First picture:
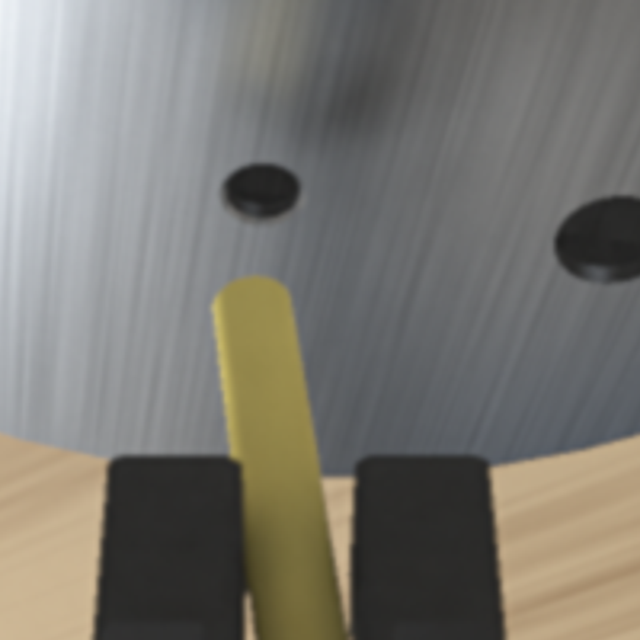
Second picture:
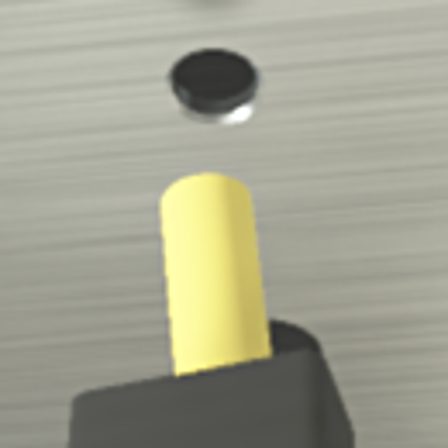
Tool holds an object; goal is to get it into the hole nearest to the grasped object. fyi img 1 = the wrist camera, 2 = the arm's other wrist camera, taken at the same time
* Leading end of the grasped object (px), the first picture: [252, 305]
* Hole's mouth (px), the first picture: [262, 194]
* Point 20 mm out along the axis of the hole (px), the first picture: [260, 348]
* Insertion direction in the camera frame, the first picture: [0.00, -0.79, 0.62]
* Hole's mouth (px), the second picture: [214, 87]
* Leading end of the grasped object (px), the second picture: [206, 203]
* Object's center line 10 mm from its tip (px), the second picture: [217, 306]
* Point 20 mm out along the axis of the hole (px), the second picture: [212, 261]
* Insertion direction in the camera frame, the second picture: [0.00, -0.79, 0.62]
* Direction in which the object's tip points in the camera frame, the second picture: [-0.09, -0.84, 0.54]
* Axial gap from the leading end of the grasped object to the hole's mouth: 14.5 mm
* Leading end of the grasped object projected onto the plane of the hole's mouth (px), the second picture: [209, 80]
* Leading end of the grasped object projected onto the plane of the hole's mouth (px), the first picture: [254, 196]

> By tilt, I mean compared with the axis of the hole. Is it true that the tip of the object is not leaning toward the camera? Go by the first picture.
Yes

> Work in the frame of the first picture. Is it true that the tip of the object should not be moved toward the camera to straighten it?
No

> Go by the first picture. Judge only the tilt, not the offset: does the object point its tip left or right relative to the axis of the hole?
Left

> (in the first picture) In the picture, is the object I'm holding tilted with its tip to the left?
Yes

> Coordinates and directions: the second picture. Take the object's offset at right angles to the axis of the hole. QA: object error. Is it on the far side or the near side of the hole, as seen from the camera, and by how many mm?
Near side, 0.7 mm

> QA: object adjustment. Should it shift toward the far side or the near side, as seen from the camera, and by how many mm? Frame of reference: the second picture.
Far side, 0.7 mm

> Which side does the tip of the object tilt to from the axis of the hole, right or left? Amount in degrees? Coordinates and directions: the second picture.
Left, 5 degrees
